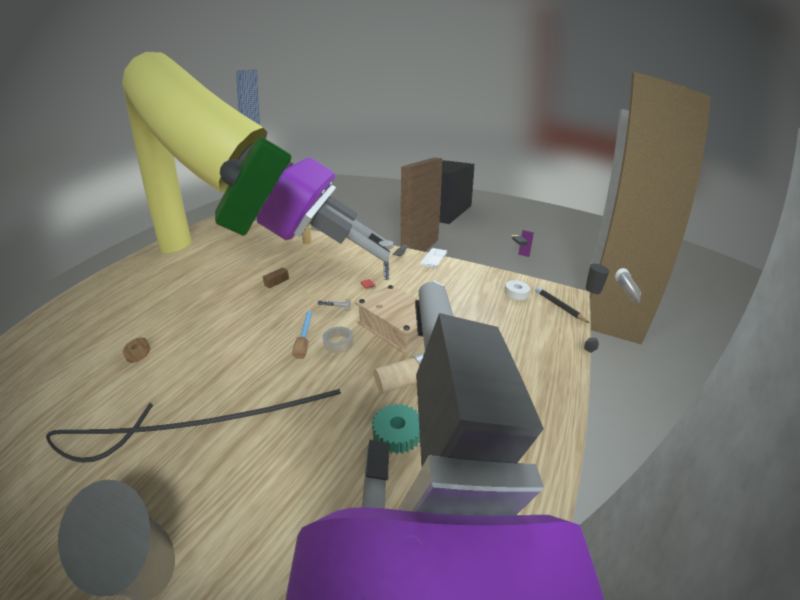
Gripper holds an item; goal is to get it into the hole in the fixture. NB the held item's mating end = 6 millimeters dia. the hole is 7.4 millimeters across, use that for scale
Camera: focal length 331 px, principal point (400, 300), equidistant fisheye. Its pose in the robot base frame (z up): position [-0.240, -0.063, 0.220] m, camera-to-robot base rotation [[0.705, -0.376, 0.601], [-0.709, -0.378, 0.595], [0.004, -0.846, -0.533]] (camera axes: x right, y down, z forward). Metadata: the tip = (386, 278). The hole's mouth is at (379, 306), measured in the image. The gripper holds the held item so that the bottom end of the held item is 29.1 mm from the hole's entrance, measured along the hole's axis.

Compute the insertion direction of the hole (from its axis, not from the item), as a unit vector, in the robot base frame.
[0.00, 0.00, -1.00]
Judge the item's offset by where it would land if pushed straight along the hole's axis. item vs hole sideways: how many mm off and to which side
8.4 mm, right
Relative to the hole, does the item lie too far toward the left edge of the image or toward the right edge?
It lies too far toward the right edge.
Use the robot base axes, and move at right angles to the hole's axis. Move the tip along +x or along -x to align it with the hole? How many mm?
-x, 10.7 mm
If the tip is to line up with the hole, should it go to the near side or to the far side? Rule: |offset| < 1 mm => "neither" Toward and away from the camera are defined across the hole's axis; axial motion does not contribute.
near side
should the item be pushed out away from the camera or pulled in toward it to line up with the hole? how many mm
pulled in toward the camera, 6.6 mm
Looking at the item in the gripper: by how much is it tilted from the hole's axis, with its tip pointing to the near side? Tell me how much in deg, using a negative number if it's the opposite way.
0.0
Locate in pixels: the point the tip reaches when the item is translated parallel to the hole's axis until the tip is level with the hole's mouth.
(387, 302)
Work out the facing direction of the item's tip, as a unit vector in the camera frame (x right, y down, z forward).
[0.00, 0.85, 0.53]
